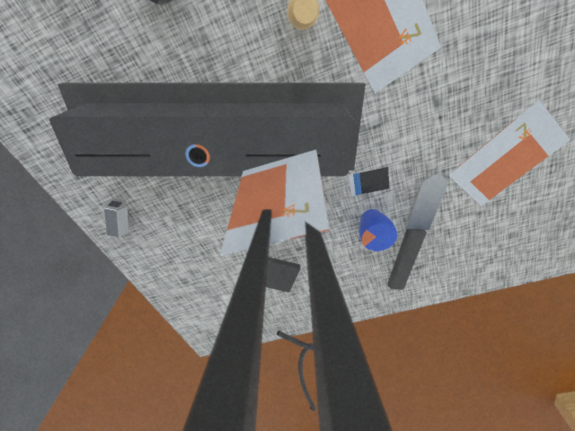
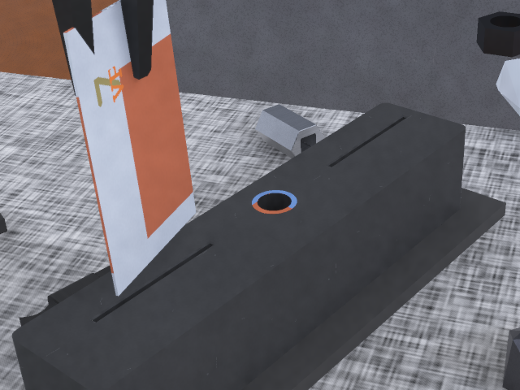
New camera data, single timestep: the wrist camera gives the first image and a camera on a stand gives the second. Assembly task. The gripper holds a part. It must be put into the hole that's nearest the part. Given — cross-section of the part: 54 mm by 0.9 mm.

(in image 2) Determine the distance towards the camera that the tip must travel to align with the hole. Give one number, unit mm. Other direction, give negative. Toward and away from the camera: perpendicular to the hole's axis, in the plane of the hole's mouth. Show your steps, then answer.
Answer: Image 2: tip at (158, 251), hole at (156, 279)
Image 1: tip at (278, 161), hole at (282, 155)
Let g be the gap along the axis, d the offset away from image 2's camera, and s the offset to the right in image 2
s ≈ 2.2 mm
In image 2 it looks 9.1 mm out along the axis: 0.81 g + 0.58 d = 9.1
In image 1 it looks -2.7 mm across the axis (right is positive): -0.59 d - 0.8 s = -2.7
Solving: g = 10.1 mm, d = 1.6 mm
Answer: 1.6
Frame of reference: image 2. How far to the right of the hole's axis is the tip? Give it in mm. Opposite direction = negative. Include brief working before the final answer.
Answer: Tip at (158, 251), hole at (156, 279)
Gap along the axis ≈ 10.1 mm
Pushed straight in, it lands at (162, 275)
Its miss has a component of 6.6 px to the right
Scale that way ≈ 2.95 px/mm
Offset = 6.6 / 2.95 = 2.2 mm
Answer: 2.2
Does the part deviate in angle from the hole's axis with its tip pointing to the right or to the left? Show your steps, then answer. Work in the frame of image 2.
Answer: Tip at (158, 251)
50 mm back along its center line: (135, 115)
If it were straight, that would be at (140, 118)
The difference has a component of 4.3 px to the left
At about 3.26 px/mm, that's 4.3 / 3.26 = 1.3 mm
Its rear end leans asin(1.3 / 50) = 1° that way, so its tip points to the right
Answer: right
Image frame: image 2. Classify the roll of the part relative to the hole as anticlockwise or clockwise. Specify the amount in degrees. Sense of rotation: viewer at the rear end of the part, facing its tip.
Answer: anticlockwise, 18°
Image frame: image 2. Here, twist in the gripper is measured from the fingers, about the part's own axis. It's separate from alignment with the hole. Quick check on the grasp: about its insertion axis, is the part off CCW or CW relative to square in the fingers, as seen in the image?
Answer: CCW
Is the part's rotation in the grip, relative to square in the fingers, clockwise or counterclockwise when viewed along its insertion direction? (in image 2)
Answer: Counterclockwise
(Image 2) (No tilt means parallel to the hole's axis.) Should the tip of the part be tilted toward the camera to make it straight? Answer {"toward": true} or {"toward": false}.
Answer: {"toward": false}
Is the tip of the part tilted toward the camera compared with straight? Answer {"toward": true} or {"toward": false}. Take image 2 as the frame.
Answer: {"toward": true}
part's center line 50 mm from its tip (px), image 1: (275, 200)
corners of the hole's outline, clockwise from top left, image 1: (246, 154), (319, 154), (319, 157), (246, 157)
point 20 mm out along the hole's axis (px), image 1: (282, 167)
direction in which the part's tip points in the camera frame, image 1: [0.01, -0.59, 0.80]
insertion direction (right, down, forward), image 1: [0.00, -0.55, 0.84]
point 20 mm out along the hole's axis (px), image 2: (149, 230)
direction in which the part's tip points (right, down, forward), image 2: [0.09, 0.88, 0.47]
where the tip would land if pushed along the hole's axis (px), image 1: (279, 155)
